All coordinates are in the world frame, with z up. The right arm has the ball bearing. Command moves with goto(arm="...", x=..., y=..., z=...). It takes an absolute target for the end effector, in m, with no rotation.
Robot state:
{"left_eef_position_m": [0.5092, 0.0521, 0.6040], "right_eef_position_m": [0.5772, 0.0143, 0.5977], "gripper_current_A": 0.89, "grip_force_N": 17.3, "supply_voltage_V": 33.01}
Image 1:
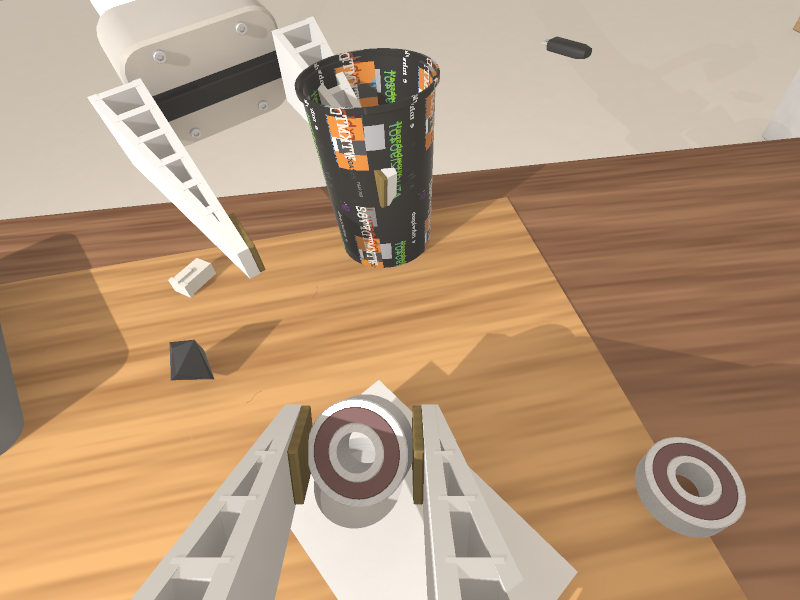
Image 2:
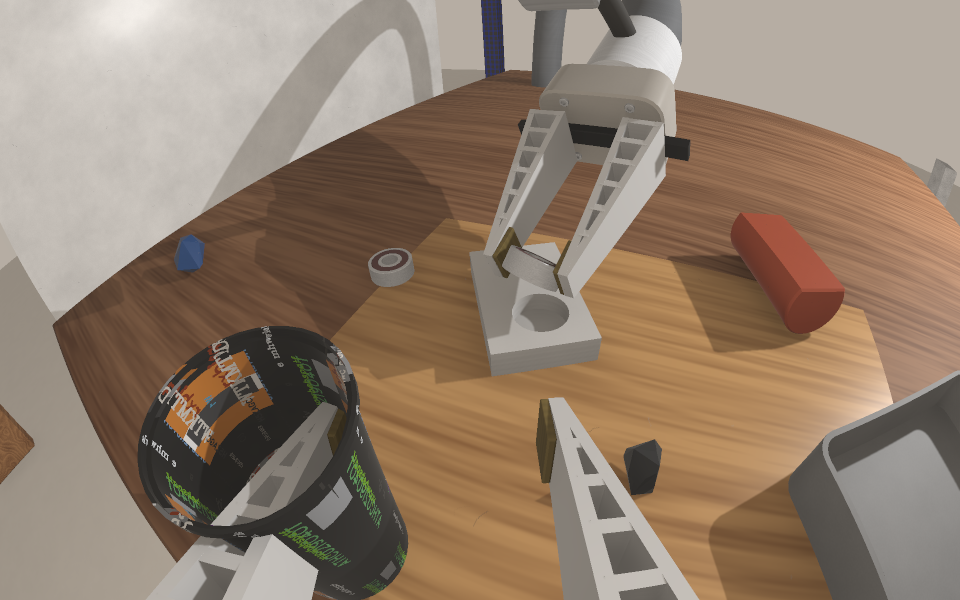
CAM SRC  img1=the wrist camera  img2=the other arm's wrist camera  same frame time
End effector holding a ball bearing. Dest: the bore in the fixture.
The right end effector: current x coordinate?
0.5772 m
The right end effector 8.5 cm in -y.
goto(arm="right", x=0.5772, y=-0.0707, z=0.5977)
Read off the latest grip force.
17.3 N
